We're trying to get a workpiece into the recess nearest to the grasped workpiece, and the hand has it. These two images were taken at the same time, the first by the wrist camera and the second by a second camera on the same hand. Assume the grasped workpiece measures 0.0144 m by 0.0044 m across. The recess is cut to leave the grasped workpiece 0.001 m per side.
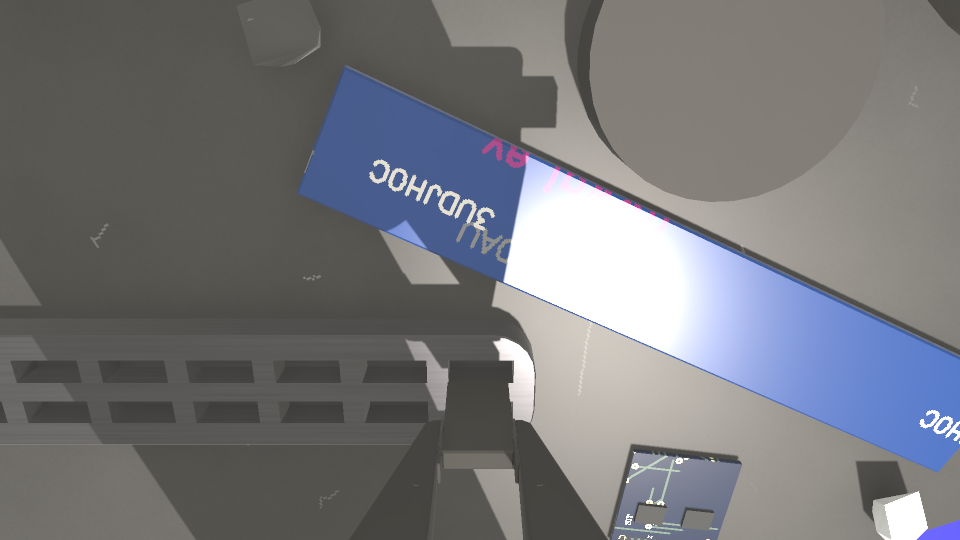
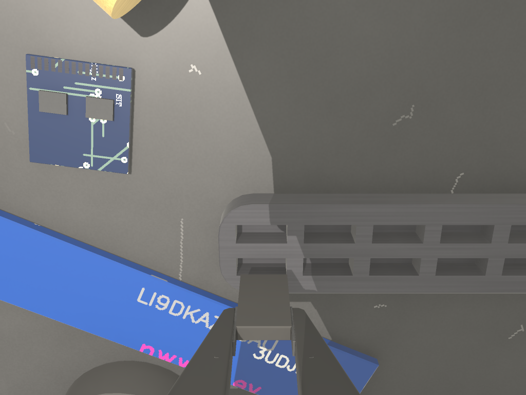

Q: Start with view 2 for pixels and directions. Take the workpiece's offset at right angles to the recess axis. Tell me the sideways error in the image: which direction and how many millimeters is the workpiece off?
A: Right, 0.8 mm
